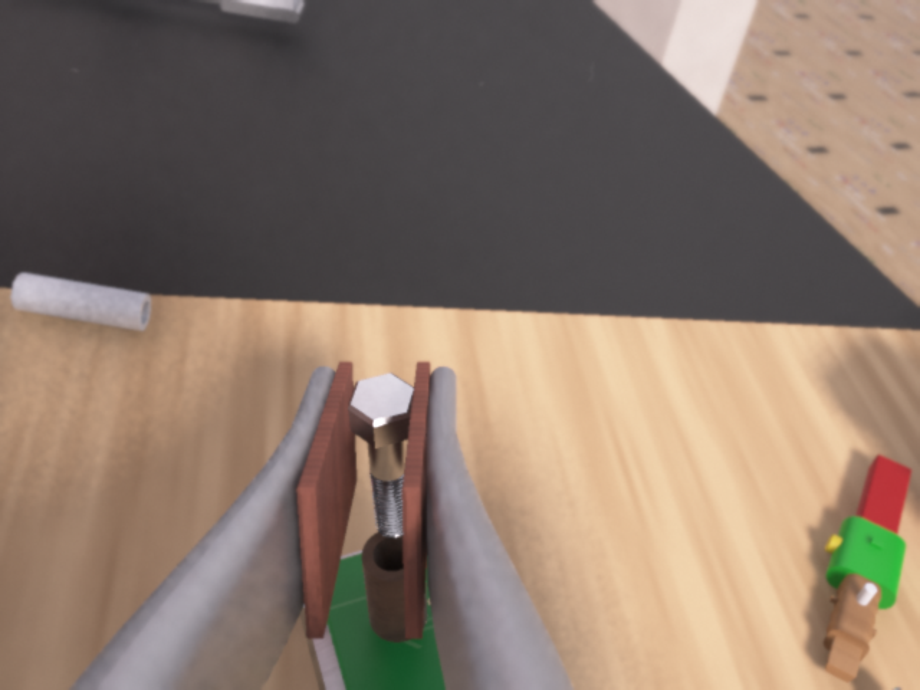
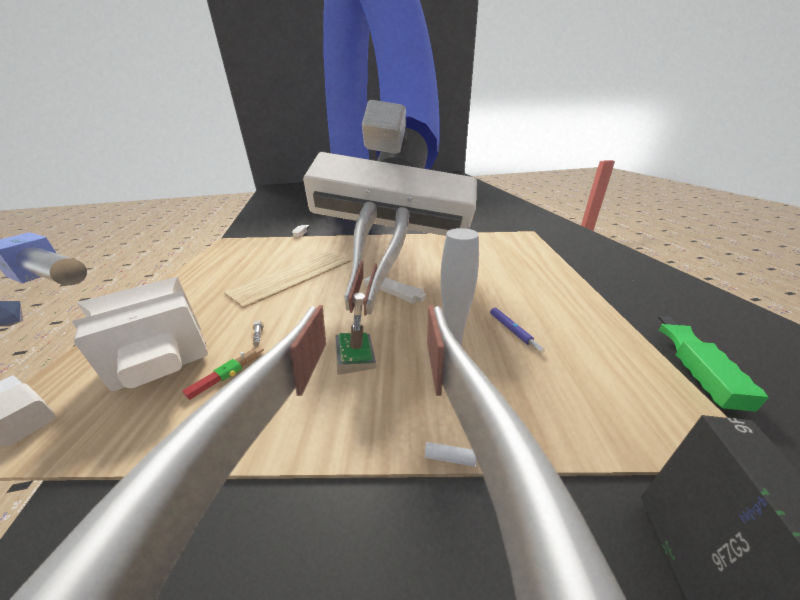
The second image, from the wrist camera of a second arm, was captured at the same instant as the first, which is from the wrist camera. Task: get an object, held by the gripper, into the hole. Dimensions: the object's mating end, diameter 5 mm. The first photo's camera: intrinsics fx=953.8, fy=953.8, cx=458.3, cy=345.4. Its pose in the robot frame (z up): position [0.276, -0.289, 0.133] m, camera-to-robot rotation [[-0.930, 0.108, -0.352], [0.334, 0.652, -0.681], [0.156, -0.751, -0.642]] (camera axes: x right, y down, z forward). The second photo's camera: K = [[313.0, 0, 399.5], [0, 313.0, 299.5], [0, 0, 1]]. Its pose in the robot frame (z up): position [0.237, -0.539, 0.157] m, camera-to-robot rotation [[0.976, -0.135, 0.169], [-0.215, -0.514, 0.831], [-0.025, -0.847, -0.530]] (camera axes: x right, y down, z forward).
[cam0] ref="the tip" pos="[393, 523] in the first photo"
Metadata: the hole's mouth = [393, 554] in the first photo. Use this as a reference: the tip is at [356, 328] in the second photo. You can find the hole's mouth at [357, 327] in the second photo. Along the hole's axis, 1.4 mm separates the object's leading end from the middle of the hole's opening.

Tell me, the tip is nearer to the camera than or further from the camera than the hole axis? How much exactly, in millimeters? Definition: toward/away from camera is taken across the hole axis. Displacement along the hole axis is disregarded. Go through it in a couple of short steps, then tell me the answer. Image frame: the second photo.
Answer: The second photo: tip at [356, 328], hole at [357, 327]
The first photo: tip at [393, 523], hole at [393, 554]
Let g be the gap along the axis, d the offset away from the second photo's camera, and s the offset to the right in the second photo
s ≈ -0.6 mm
In the second photo it looks -1.2 mm out along the axis: 0.81 g + 0.58 d = -1.2
In the first photo it looks 4.1 mm out along the axis: 0.56 g - 0.83 d - 0.06 s = 4.1
Solving: g = 1.4 mm, d = -4.0 mm
Answer: 4.0 mm nearer
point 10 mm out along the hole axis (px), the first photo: [389, 509]
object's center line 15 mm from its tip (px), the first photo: [387, 454]
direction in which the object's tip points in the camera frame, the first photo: [0.00, 0.72, 0.69]
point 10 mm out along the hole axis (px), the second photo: [358, 315]
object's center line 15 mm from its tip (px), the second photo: [358, 310]
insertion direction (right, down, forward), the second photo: [-0.14, 0.86, 0.49]
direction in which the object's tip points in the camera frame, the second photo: [-0.14, 0.86, 0.49]
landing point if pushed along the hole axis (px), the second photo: [356, 330]
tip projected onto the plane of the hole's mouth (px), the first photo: [393, 529]
